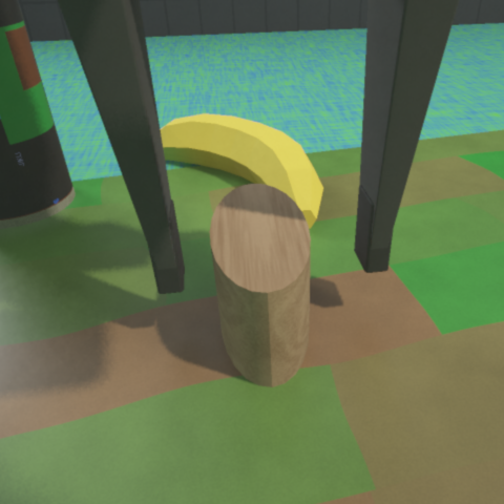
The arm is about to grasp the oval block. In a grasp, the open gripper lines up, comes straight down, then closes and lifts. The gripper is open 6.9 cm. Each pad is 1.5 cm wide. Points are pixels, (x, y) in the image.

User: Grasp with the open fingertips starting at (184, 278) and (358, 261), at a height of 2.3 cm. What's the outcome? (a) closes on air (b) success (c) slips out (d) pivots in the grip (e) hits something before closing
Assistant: b
